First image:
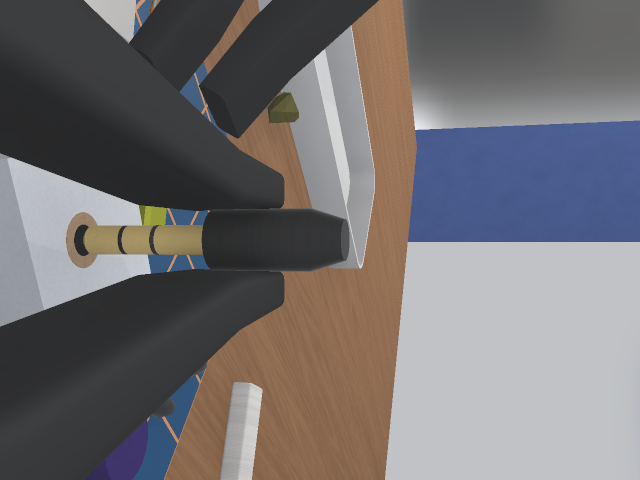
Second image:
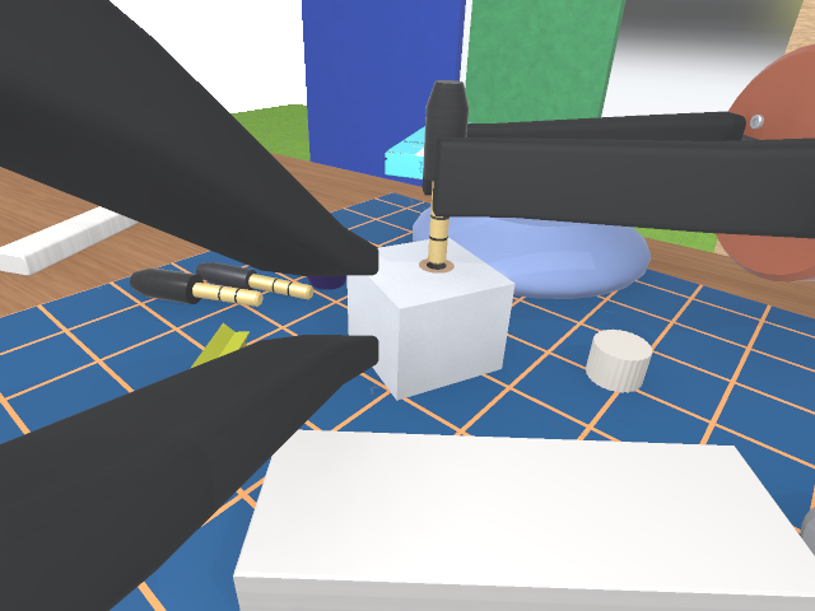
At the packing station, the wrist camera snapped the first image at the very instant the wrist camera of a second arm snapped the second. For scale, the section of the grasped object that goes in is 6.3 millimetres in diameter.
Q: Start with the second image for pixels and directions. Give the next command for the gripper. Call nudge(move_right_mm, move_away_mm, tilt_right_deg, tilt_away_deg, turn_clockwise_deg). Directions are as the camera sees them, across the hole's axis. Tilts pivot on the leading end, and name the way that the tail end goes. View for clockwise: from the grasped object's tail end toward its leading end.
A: nudge(0.0, 0.0, 0, 0, 0)
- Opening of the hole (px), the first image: [83, 240]
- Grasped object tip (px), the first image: [89, 239]
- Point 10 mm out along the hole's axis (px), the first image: [123, 240]
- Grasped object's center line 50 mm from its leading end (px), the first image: [306, 239]
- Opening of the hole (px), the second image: [436, 265]
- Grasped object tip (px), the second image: [436, 261]
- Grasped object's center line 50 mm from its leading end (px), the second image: [447, 111]
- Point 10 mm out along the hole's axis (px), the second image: [438, 238]
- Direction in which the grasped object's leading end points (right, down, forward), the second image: [-0.04, 0.87, 0.50]
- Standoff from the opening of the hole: 1 mm
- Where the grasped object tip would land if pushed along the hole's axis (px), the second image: [436, 265]
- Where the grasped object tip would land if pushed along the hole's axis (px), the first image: [83, 239]
